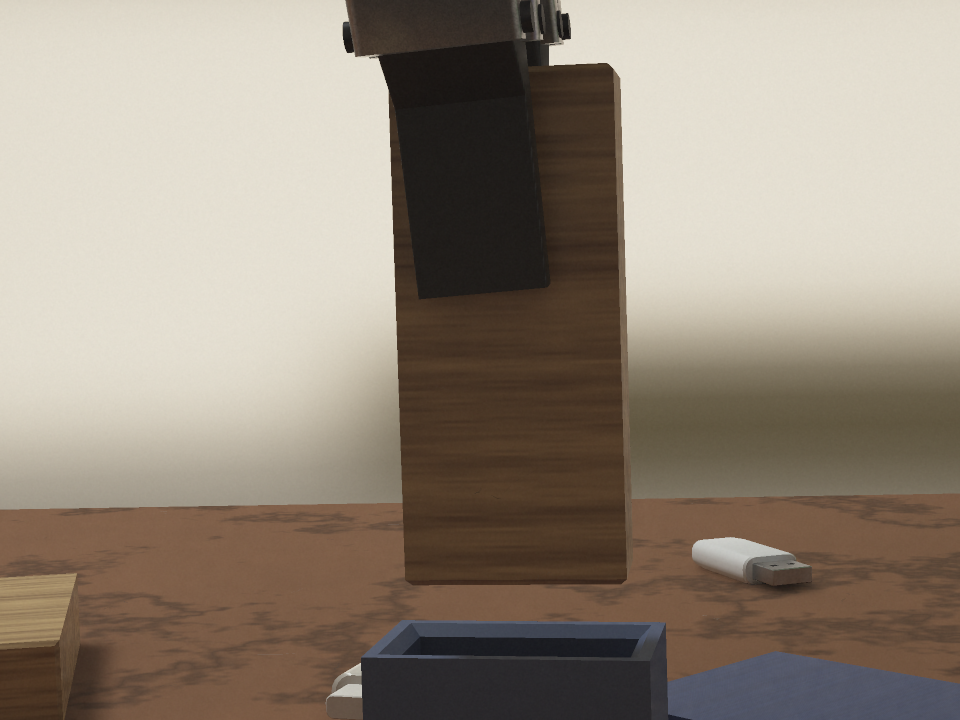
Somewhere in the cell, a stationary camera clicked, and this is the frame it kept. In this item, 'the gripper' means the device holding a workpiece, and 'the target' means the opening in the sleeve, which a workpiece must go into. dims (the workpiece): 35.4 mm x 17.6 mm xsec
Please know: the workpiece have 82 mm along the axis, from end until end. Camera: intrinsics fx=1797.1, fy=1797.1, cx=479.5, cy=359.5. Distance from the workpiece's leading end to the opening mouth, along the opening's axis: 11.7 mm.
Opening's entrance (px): (518, 639)
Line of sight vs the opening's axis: 78 degrees
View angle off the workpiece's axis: 80 degrees
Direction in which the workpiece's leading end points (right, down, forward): [0.03, 1.00, 0.06]
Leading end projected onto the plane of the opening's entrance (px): (523, 646)

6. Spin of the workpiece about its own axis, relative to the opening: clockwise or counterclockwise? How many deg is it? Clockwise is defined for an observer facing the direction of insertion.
3 degrees counterclockwise

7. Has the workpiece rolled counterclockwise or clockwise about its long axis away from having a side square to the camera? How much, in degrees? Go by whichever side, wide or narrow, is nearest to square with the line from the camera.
7 degrees clockwise

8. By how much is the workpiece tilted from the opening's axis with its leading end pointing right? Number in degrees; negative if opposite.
0

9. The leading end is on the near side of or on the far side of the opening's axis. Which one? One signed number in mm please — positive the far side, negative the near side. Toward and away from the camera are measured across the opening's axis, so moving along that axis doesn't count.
-5

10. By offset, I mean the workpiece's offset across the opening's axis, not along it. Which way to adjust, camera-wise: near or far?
Far.
